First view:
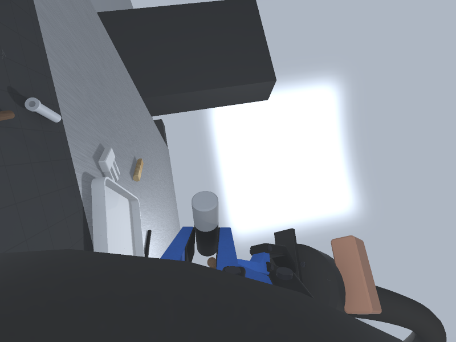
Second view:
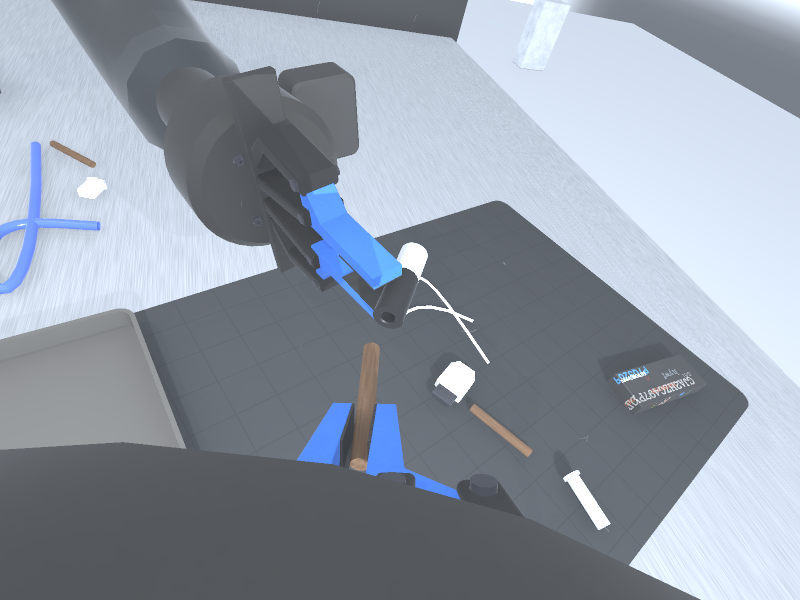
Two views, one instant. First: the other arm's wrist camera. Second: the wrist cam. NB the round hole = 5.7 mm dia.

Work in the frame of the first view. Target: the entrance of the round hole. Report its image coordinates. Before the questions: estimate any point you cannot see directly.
[207, 246]
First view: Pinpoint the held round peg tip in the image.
[211, 262]
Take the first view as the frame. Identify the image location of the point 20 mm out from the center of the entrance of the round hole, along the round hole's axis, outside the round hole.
[209, 264]
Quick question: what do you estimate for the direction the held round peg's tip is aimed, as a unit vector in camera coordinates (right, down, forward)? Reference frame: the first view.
[-0.17, -0.51, -0.84]
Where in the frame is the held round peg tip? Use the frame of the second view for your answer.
[371, 348]
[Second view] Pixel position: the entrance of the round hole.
[387, 318]
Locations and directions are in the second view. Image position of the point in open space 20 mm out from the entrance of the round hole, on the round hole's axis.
[369, 362]
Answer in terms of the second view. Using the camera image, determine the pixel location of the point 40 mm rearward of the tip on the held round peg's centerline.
[361, 453]
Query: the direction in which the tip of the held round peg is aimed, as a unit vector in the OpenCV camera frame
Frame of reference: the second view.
[0.01, -0.60, 0.80]
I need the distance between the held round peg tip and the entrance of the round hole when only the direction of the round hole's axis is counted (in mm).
15.5 mm
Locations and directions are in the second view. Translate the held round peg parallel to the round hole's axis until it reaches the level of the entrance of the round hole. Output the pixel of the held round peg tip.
[385, 314]
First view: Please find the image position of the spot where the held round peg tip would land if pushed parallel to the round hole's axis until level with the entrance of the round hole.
[211, 247]
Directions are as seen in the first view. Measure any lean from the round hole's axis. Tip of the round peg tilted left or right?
Left
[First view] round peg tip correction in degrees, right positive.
13
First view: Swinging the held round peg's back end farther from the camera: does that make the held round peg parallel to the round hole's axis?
no
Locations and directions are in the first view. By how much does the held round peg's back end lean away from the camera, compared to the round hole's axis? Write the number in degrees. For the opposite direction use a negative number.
14
